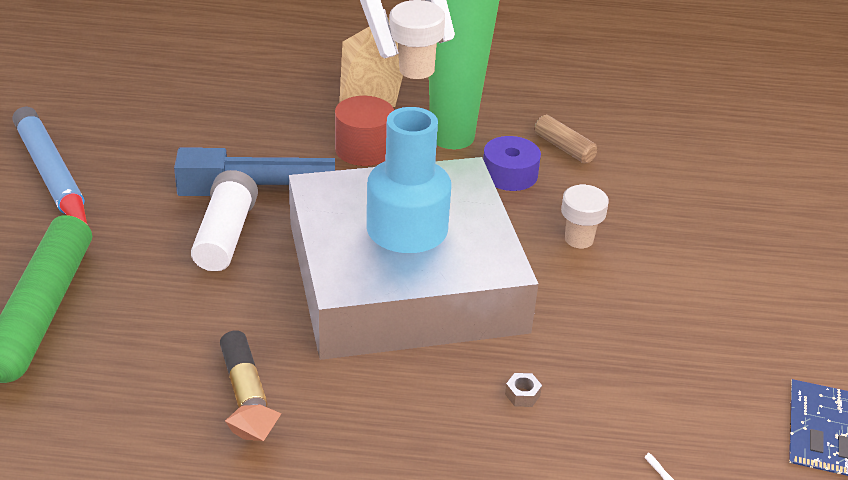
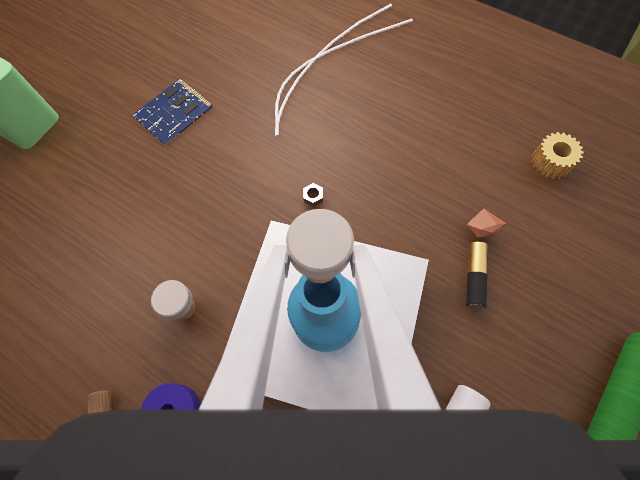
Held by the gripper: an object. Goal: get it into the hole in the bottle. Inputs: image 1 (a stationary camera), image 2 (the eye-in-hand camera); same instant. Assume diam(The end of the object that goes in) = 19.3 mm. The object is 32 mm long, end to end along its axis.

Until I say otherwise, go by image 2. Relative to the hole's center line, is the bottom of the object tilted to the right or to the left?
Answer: left

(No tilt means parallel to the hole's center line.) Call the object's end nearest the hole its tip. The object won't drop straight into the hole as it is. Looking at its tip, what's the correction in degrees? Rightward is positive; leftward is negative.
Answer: +2°

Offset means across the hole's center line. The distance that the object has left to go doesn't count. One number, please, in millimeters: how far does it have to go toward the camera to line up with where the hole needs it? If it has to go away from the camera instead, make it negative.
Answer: +2.6 mm

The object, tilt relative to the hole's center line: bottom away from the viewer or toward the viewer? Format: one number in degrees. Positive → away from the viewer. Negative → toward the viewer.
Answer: 0
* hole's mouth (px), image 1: (412, 120)
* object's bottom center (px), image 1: (417, 69)
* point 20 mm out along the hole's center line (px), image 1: (413, 88)
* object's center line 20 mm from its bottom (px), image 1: (417, 34)
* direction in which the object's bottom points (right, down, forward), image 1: [-0.01, 0.76, 0.65]
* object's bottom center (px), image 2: (319, 264)
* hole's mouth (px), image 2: (322, 289)
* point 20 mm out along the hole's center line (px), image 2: (320, 278)
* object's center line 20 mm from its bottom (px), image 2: (319, 249)
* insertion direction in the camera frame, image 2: [0.04, 0.37, 0.93]
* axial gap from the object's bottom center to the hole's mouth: 32.6 mm
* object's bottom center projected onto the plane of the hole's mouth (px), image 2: (322, 284)
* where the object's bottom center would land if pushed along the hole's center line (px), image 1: (414, 123)
